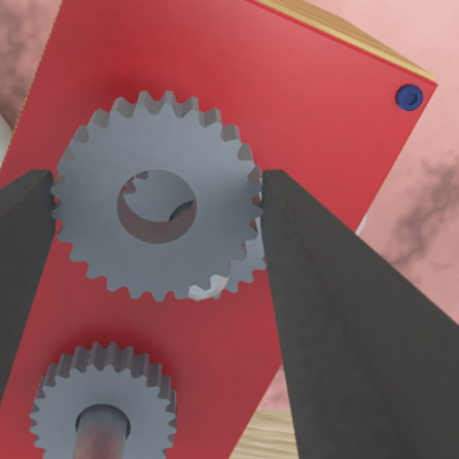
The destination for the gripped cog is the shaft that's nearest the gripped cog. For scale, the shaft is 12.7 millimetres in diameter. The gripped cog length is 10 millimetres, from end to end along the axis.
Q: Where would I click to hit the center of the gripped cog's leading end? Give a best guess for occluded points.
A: [159, 187]
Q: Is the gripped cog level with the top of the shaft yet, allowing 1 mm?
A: Yes
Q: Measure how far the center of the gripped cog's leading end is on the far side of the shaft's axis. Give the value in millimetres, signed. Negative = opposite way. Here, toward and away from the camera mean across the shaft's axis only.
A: -20
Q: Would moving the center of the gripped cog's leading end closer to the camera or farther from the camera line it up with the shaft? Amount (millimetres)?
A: Farther, 20 mm
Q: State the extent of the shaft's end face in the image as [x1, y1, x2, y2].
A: [178, 258, 220, 295]
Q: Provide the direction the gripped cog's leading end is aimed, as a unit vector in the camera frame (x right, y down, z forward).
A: [0.00, -0.33, 0.94]
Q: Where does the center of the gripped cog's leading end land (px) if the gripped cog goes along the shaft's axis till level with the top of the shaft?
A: [159, 187]
